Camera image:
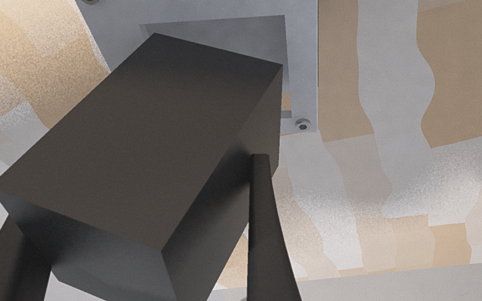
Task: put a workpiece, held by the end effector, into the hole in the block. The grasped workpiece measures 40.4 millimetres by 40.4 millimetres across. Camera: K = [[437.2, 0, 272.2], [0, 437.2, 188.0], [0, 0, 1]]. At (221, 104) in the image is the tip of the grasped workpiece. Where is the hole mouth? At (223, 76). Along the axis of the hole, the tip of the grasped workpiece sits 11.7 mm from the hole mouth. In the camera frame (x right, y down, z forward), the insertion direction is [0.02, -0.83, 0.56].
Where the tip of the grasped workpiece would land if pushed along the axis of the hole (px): (224, 78)
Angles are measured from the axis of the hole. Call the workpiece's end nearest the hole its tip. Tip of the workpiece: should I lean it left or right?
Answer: Left.
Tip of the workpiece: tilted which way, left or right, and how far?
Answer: 21° to the right
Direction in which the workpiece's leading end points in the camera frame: [0.37, -0.71, 0.60]
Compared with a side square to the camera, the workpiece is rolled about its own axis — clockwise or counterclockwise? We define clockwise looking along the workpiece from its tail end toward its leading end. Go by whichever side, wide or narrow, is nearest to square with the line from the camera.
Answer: Counterclockwise
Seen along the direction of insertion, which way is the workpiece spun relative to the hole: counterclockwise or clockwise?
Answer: It's spun clockwise.
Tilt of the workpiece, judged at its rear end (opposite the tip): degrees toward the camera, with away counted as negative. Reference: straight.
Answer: 3°
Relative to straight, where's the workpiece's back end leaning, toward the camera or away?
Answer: It's leaning toward the camera.
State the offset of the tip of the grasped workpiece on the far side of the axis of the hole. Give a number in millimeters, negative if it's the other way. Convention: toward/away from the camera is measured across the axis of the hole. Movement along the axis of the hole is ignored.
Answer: +1
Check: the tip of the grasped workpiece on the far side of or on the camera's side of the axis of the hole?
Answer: Far side
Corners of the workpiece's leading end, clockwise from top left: (154, 32), (283, 64), (278, 165), (175, 133)
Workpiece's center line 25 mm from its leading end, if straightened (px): (214, 167)
